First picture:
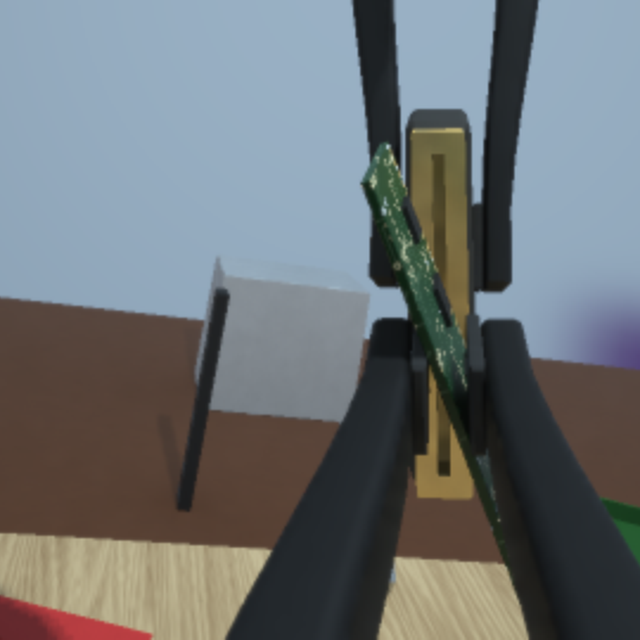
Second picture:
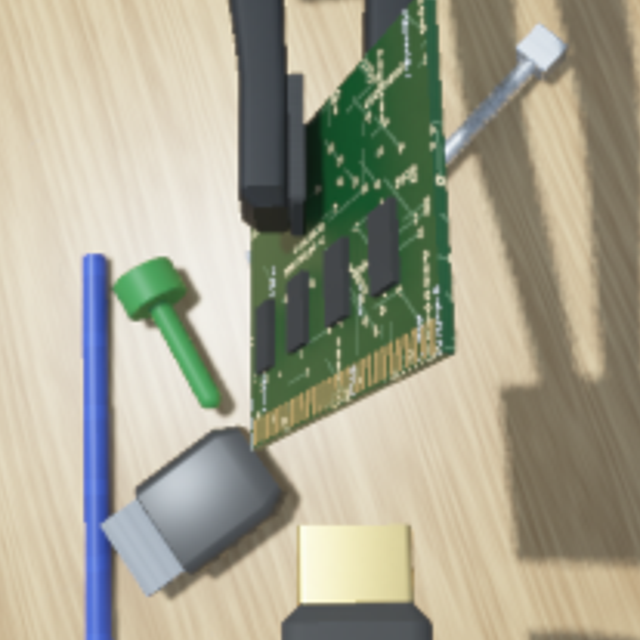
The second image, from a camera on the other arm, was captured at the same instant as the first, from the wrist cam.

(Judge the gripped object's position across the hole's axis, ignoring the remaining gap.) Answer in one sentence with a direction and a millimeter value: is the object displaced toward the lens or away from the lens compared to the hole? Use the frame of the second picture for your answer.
It is displaced 6.9 mm toward the lens.

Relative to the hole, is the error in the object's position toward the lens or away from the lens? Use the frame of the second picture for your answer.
Toward the lens

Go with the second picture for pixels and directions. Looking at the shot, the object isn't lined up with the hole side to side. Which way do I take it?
Right

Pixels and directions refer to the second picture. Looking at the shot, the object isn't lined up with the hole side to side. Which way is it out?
Left

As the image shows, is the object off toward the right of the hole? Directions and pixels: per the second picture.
No
